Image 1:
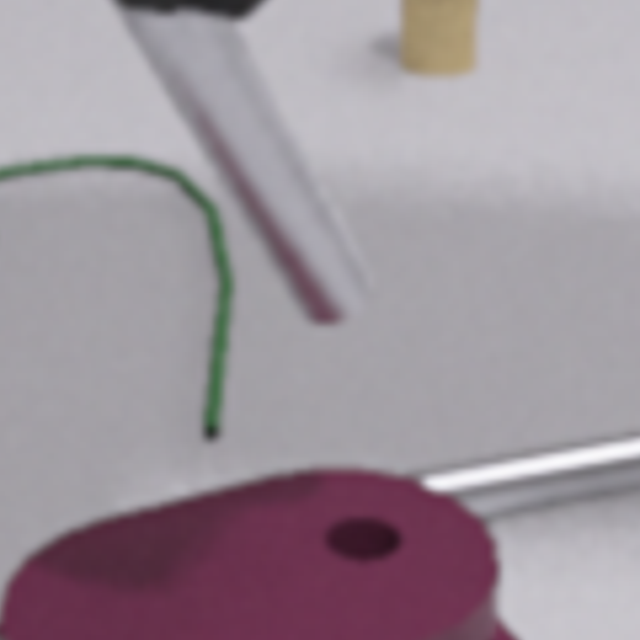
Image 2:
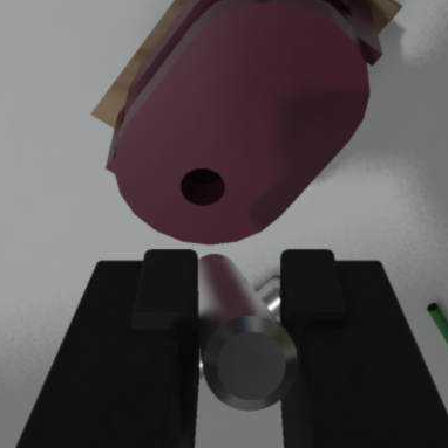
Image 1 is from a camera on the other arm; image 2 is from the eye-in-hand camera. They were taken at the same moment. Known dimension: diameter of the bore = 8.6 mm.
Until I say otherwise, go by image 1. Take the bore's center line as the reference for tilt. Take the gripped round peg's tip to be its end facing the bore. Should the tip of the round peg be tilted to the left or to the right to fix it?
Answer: The tip should be tilted to the left.
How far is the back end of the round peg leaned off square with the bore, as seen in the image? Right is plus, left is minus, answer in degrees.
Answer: -18°
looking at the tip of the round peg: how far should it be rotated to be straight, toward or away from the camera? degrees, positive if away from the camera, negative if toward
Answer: -29°
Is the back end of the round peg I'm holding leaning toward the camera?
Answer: Yes.
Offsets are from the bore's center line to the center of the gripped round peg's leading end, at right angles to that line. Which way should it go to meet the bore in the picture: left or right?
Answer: Right
